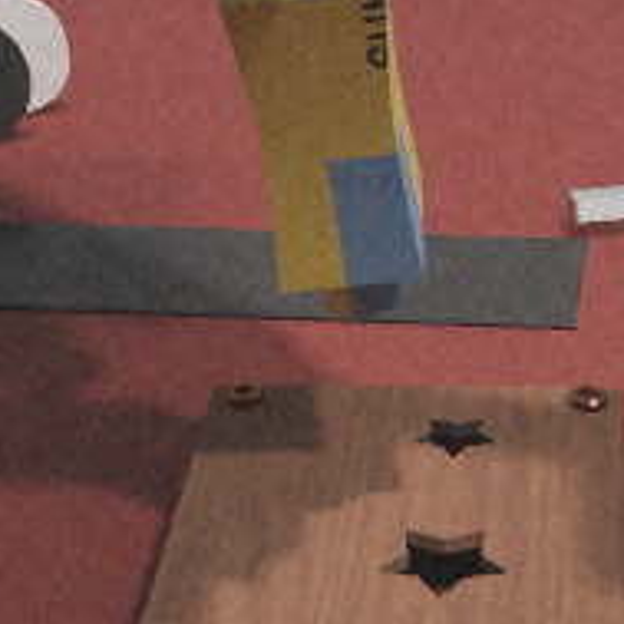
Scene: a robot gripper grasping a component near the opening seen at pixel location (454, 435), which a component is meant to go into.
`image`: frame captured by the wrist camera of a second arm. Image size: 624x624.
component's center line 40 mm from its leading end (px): (319, 39)
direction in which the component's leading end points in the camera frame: [0.11, 0.59, 0.80]
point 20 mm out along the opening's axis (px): (453, 307)
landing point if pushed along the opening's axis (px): (371, 464)
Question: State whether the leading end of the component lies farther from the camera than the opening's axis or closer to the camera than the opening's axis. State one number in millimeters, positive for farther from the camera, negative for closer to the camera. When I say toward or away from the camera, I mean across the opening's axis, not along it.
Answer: -8
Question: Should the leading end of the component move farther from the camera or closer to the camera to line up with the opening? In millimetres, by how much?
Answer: farther, 8 mm
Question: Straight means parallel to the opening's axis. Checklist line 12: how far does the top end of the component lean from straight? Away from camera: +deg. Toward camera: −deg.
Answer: -16.0°
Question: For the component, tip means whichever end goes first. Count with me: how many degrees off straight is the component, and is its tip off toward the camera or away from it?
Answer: 16.0 degrees, away from the camera.
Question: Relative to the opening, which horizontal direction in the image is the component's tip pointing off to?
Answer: Right
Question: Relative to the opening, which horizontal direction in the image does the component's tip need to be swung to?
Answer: Left
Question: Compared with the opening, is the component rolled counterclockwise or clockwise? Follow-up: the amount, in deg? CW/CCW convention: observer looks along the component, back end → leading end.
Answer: counterclockwise, 3.3°
